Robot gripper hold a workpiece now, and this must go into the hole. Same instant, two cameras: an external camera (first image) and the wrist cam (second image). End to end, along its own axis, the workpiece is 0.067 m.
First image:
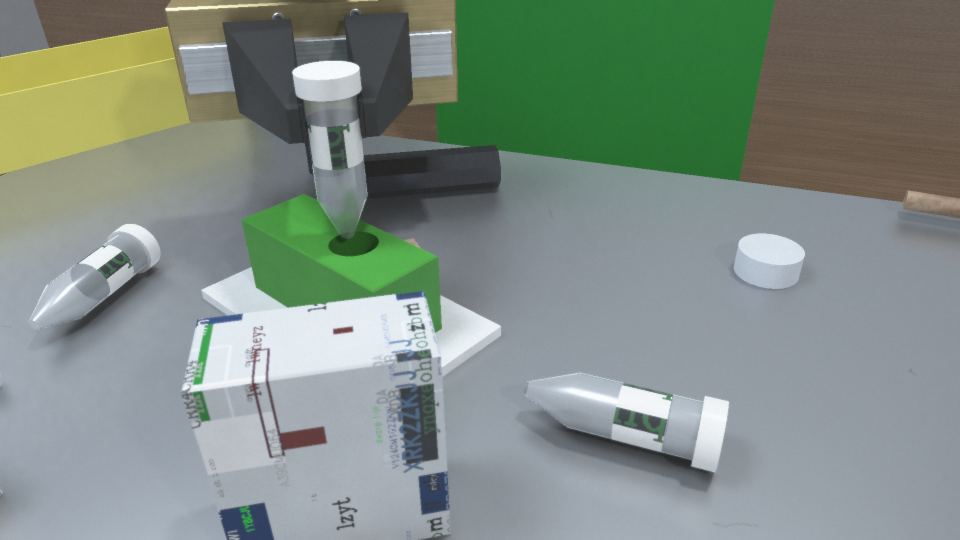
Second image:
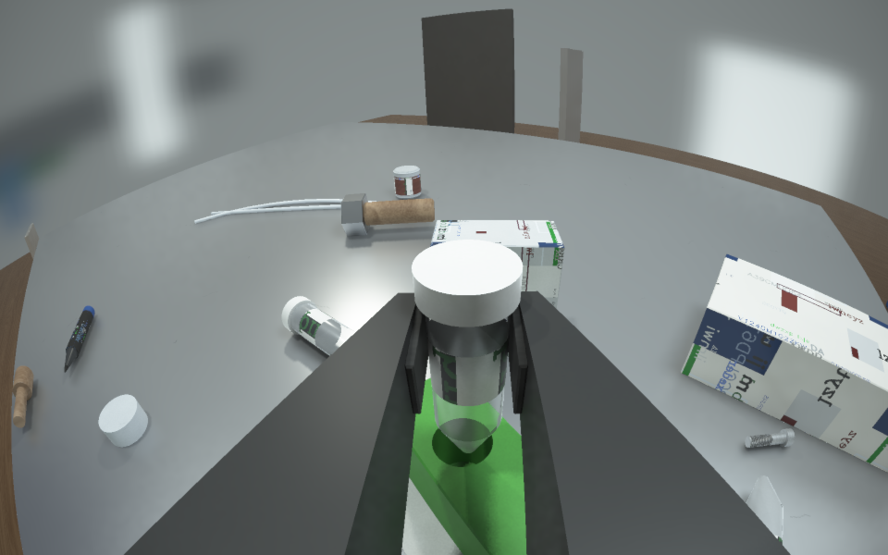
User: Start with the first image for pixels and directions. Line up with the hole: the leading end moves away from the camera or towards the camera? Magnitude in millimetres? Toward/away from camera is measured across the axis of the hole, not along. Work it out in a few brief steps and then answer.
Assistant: The first image: leading end at [347, 235], hole at [353, 243]
The second image: leading end at [468, 447], hole at [462, 441]
Let g be the gap along the axis, d the offset away from the first image's camera, and s the offset to the right in the first image
s ≈ -2.0 mm
In the first image it looks 3.4 mm out along the axis: 0.87 g + 0.49 d = 3.4
In the second image it looks -1.9 mm out along the axis: 0.56 g - 0.83 d + 0.05 s = -1.9
Solving: g = 1.9 mm, d = 3.5 mm
So: Towards, 3.5 mm

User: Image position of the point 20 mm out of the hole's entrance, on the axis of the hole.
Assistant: [348, 198]

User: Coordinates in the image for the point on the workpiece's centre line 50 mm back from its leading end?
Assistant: [332, 116]

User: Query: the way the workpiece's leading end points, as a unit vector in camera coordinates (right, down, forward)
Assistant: [0.01, 0.85, 0.53]

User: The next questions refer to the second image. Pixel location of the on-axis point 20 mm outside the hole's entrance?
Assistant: [461, 403]

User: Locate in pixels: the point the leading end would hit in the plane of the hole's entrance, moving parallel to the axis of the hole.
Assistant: [468, 450]

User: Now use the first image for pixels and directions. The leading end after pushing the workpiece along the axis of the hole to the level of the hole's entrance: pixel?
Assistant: [348, 239]

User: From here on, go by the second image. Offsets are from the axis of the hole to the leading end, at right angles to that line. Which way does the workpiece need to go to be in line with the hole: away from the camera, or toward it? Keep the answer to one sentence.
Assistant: It needs to go away from the camera.

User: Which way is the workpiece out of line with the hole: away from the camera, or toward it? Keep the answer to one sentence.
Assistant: It is out of line toward the camera.
